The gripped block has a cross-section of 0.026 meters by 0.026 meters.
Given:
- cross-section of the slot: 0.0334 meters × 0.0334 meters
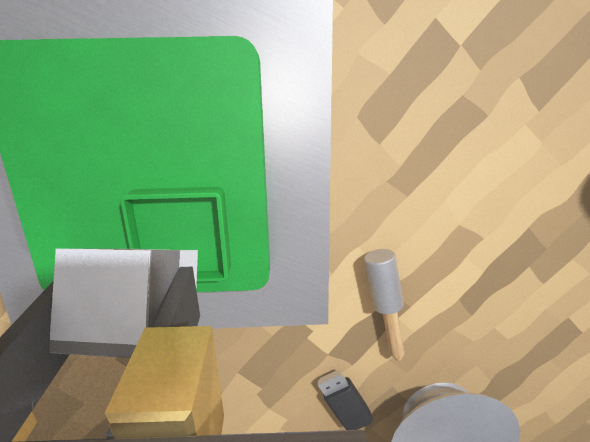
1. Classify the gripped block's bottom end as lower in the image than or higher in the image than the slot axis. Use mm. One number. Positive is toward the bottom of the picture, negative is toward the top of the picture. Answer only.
8
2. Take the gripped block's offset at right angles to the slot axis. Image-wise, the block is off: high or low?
Low
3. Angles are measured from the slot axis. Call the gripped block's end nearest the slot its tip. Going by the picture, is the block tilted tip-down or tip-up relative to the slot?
tip-down
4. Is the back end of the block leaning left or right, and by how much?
Left, 9°
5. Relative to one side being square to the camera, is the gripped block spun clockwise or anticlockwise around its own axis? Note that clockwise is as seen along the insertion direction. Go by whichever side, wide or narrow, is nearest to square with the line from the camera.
clockwise
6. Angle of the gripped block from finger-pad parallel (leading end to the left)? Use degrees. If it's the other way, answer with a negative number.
-9
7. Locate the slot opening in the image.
(176,240)
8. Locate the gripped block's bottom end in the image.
(158,289)
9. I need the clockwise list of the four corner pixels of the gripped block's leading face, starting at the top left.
(125,250), (197,251), (194,330), (120,326)
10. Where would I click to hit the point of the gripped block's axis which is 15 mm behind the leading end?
(132,294)
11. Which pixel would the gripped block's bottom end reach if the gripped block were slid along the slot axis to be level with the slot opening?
(177,259)
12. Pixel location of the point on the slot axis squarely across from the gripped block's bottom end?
(156,267)
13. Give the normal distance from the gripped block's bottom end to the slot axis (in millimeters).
8 mm
